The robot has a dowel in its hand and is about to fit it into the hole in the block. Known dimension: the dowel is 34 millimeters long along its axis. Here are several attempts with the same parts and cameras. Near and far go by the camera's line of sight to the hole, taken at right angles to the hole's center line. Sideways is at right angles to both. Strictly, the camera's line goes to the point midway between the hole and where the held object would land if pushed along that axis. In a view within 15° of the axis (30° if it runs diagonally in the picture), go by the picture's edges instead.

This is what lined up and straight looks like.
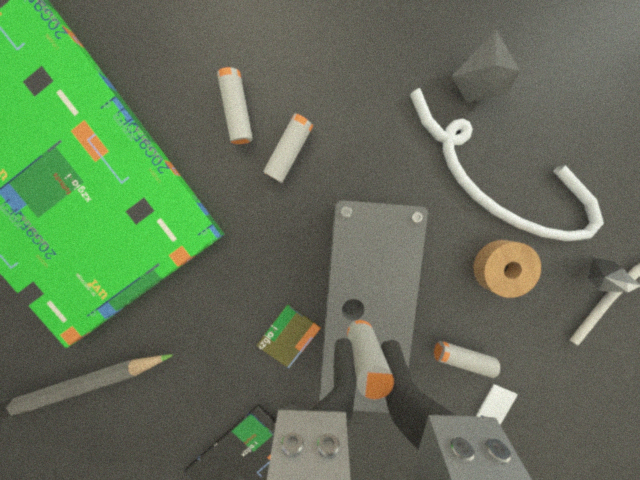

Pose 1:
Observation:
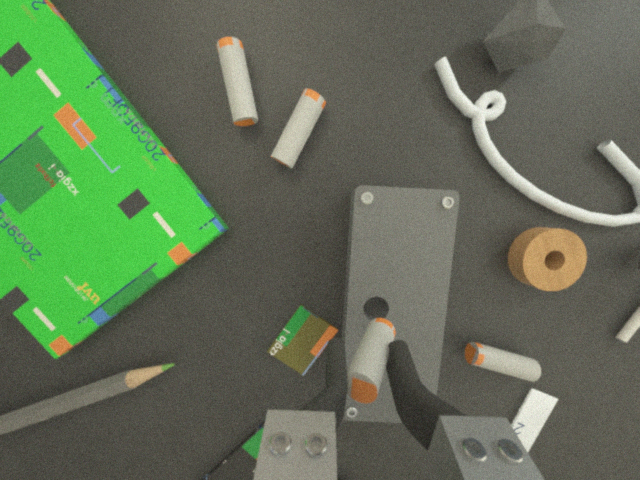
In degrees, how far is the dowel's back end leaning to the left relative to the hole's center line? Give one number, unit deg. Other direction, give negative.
+25

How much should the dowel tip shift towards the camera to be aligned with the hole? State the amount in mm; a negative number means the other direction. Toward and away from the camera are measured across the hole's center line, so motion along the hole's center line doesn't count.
+4

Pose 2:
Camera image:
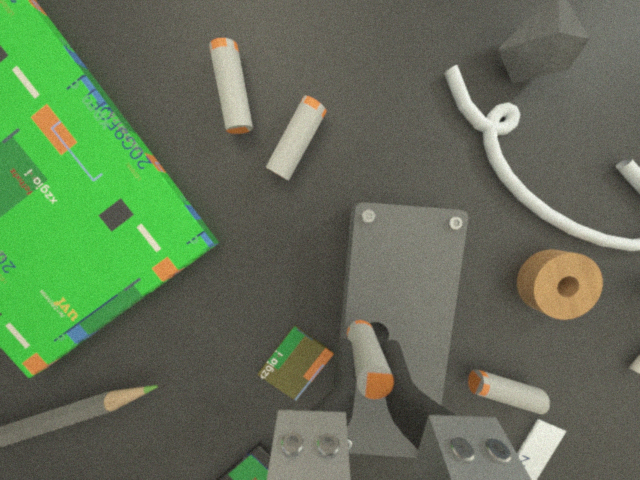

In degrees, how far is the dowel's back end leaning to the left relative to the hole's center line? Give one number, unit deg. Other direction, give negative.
0

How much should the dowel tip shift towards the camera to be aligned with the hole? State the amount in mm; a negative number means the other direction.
-4

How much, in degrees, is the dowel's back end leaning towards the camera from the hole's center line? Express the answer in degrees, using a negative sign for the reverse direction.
0
